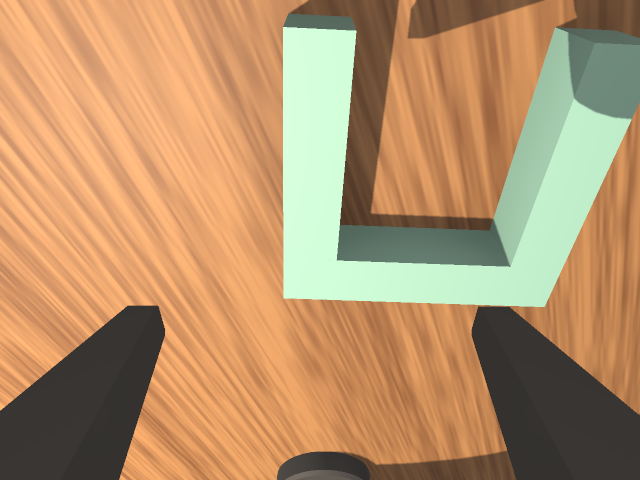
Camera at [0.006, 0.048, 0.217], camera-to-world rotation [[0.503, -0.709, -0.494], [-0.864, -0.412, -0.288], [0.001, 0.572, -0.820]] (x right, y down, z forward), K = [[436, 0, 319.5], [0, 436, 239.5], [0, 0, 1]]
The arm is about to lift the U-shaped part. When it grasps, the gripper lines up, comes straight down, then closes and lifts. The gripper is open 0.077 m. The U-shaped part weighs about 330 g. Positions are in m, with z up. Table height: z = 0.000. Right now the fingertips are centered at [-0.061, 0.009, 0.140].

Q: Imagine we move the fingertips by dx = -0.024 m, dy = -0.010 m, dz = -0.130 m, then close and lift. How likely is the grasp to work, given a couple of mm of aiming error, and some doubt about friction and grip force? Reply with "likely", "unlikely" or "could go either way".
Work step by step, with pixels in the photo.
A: Open fingertips: [239, 175] and [386, 175]
Their height above the table: 0.010 m
Way in: clear.
The fingers overlap it by 0.025 m from their tips.
Width at the pads: 0.028 m
Once gripped, the pads press on it head-on.
Weight: about 330 g
Center of mass: [427, 202], 0.060 m horizontally from the middle of where it's gripped
The pads can hold that.
Answer: likely

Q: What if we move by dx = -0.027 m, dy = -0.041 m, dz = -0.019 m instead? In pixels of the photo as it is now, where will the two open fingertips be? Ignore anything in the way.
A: [269, 371] and [496, 371]
